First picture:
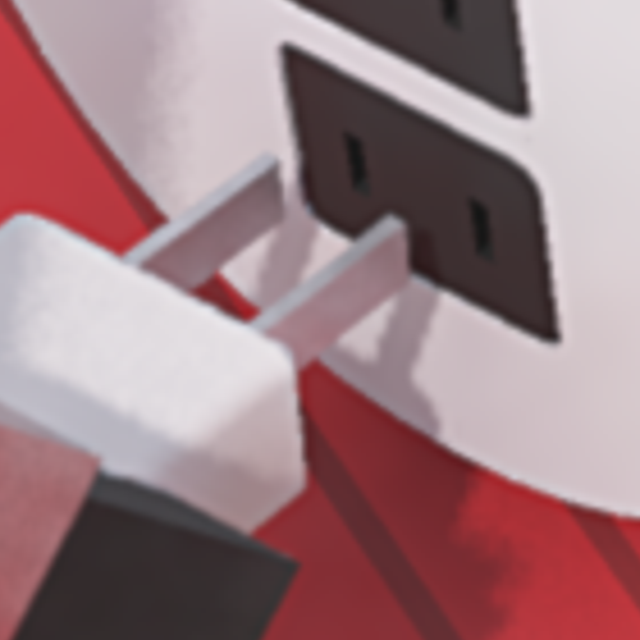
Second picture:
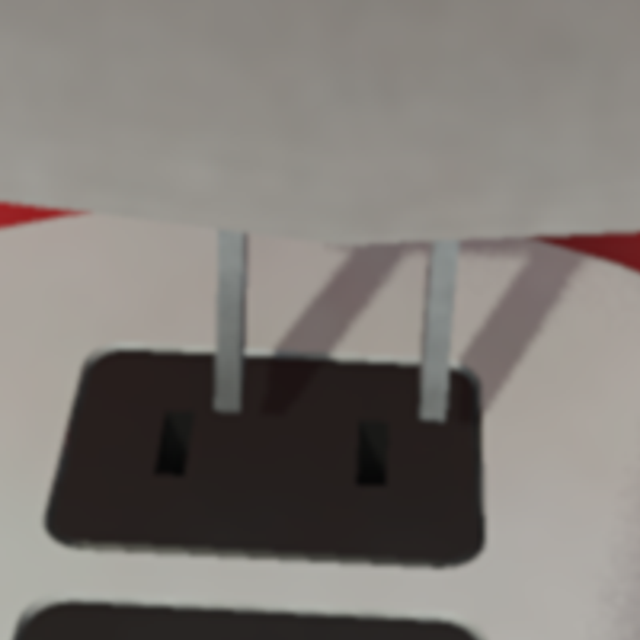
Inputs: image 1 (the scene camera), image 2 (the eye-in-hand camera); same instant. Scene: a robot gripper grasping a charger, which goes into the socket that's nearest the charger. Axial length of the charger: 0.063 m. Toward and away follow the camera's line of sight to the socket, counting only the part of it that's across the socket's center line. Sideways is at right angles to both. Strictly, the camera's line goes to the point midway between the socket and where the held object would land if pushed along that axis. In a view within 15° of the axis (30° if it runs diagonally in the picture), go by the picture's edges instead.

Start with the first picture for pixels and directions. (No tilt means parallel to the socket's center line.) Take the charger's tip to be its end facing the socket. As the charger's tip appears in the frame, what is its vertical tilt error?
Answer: Tip tilted down
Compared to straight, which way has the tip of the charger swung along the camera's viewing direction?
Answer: Away from the camera
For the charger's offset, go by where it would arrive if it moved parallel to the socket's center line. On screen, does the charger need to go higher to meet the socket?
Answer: No
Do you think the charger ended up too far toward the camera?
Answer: No
